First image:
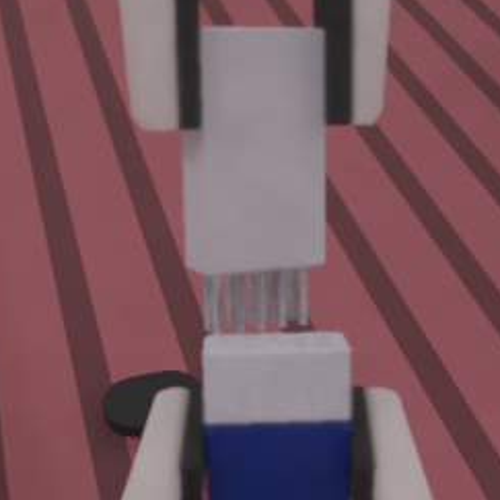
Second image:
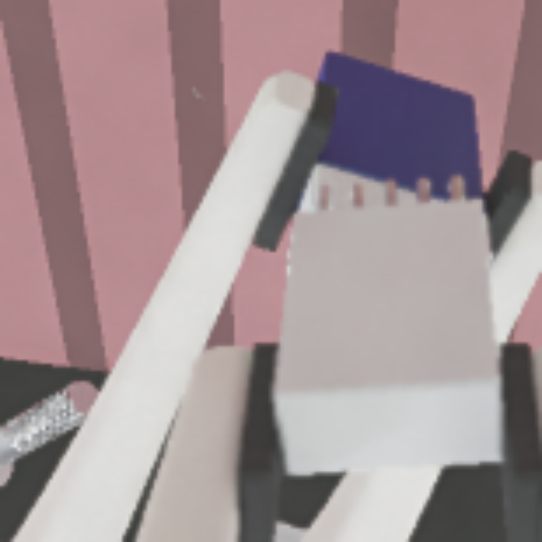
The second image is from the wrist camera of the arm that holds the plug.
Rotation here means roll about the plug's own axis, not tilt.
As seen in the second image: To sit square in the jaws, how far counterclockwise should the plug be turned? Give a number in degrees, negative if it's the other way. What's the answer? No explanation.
-5
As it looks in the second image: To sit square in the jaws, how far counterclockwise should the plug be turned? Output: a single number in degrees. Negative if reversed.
-5
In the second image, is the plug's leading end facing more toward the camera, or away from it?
Away
